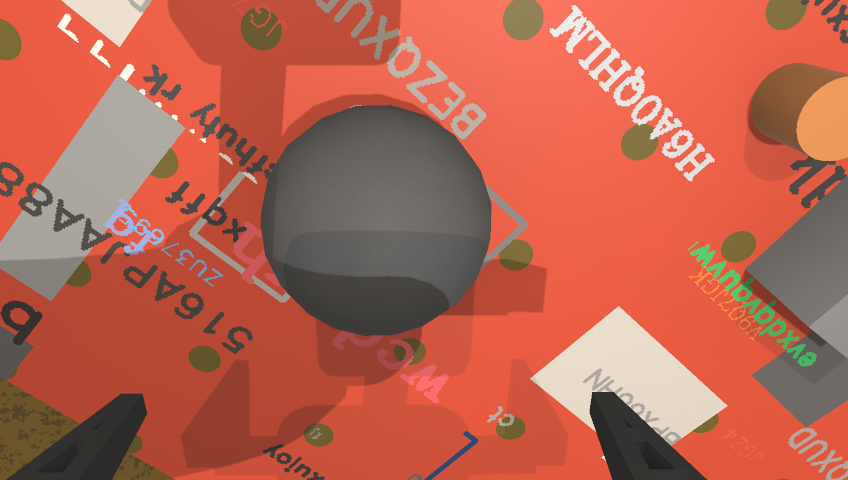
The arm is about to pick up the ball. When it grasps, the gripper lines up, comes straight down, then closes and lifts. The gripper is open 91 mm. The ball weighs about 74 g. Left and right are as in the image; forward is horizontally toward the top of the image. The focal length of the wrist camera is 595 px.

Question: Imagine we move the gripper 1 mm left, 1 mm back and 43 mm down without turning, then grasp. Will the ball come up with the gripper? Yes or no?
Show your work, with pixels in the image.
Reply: Open fingertips: (207, 301) and (543, 301)
Their height above the table: 41 mm
Way in: clear.
The fingers overlap it by 15 mm from their tips.
They meet a corner or a slope.
That's too steep for friction to hold.
Answer: No
